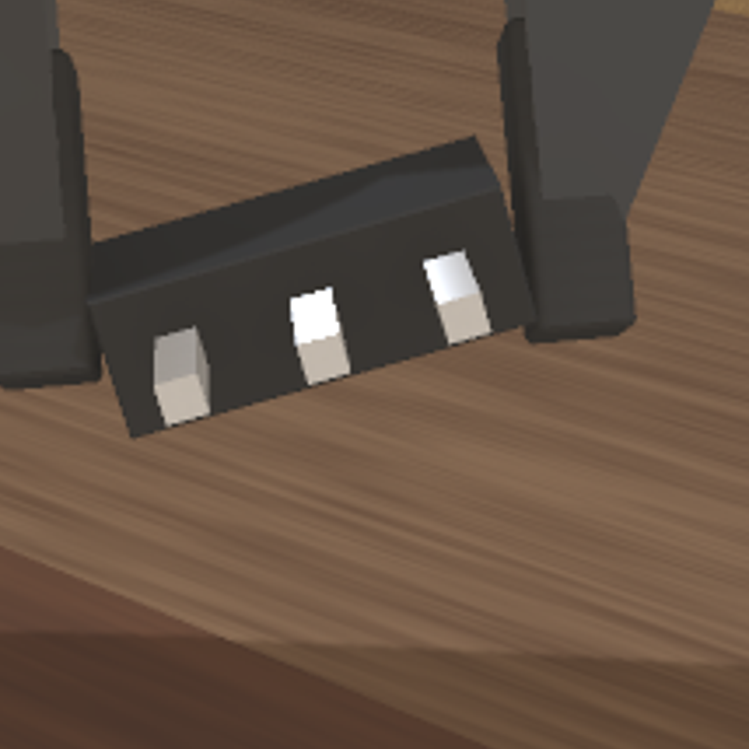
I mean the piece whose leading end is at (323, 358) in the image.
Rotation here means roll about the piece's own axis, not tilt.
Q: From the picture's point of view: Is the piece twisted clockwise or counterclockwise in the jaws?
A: counterclockwise
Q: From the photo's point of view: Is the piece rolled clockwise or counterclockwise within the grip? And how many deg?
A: 11.6° counterclockwise
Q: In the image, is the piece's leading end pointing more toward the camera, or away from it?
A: toward
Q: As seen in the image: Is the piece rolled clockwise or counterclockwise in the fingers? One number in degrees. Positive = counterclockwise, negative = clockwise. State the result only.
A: 11.6
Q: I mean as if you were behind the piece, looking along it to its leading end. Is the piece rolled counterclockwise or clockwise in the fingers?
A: clockwise
